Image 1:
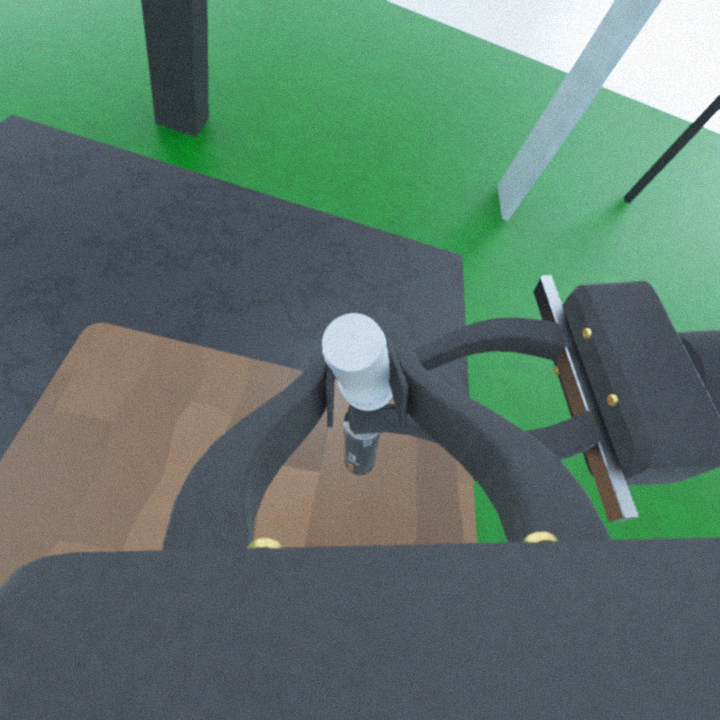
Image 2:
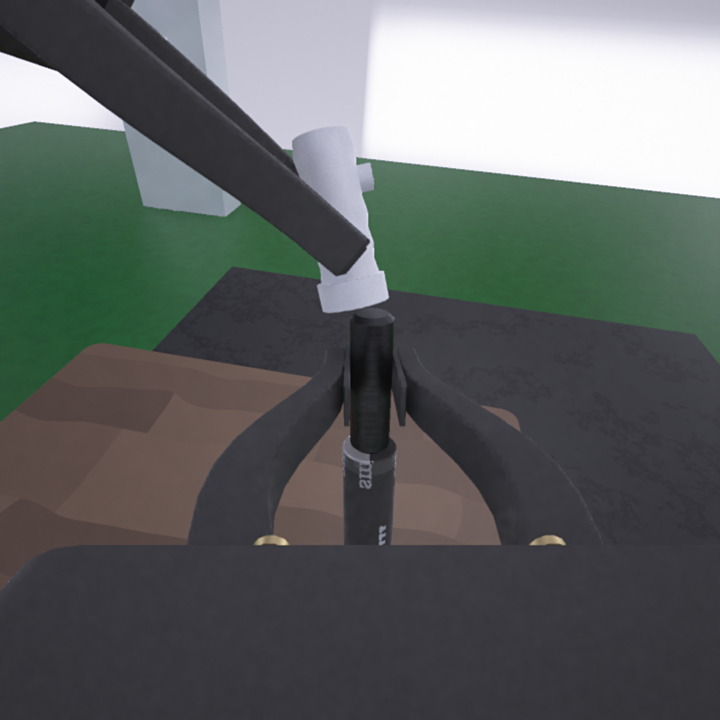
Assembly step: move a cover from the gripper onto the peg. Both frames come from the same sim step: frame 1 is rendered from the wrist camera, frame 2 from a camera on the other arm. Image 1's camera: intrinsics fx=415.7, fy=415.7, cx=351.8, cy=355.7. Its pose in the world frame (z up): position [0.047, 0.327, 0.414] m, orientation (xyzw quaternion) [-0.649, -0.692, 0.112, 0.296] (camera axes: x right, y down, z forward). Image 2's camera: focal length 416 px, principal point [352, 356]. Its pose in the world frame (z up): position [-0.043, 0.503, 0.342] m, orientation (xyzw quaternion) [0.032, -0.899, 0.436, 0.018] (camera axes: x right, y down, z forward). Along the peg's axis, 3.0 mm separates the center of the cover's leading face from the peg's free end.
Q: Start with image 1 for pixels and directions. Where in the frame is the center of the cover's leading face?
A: [368, 383]
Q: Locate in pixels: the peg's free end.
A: [368, 374]
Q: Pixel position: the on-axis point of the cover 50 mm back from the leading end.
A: [354, 346]
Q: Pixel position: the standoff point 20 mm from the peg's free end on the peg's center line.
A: [370, 352]
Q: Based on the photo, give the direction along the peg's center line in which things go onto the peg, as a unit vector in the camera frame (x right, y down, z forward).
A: [-0.01, 0.50, 0.87]
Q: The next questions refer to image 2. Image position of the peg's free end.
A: [372, 313]
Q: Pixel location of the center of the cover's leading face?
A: [355, 304]
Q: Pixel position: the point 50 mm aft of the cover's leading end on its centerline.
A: [324, 152]
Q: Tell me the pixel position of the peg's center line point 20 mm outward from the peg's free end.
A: [373, 255]
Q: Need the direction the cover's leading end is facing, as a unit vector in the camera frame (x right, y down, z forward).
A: [0.21, 0.95, 0.25]
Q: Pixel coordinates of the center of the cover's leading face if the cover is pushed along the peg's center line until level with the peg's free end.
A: [355, 312]
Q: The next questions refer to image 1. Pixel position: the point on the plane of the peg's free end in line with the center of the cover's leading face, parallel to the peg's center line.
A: [368, 386]
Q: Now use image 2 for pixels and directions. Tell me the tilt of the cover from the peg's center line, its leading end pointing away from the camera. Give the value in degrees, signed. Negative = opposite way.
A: -8.3
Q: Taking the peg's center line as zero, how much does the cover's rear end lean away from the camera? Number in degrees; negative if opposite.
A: 8.3
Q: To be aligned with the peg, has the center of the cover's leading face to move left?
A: No
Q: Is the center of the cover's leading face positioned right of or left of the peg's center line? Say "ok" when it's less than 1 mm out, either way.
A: Left
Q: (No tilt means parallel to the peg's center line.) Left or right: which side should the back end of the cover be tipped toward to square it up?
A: Right
